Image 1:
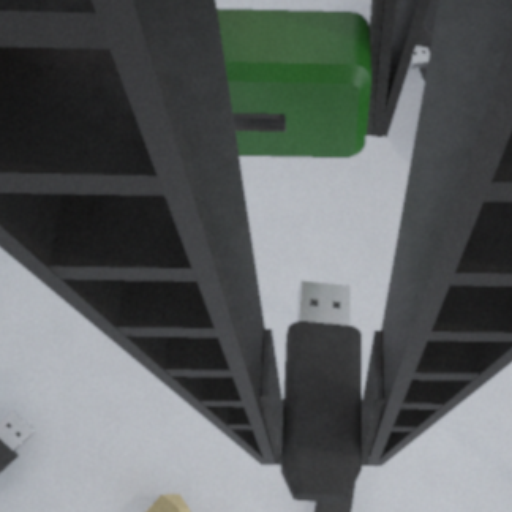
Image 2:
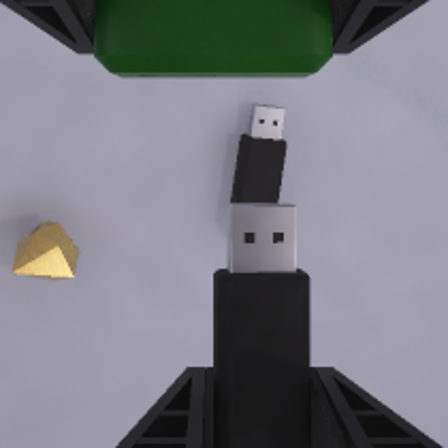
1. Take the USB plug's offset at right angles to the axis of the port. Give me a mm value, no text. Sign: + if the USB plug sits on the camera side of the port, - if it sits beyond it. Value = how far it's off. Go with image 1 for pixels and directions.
-26.5
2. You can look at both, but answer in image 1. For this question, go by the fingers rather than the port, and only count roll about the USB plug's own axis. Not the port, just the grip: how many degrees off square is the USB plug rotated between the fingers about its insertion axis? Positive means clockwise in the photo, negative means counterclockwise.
9°
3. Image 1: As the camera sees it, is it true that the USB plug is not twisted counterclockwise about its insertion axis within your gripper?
Yes
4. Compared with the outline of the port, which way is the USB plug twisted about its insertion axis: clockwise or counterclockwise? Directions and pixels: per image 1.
It's twisted clockwise.
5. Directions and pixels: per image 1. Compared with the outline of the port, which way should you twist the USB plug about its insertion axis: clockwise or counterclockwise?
Twist it counterclockwise.
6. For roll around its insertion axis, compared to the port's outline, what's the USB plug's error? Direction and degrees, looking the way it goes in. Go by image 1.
Clockwise 9°
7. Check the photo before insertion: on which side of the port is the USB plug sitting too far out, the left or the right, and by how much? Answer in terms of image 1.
The right, 16.3 mm
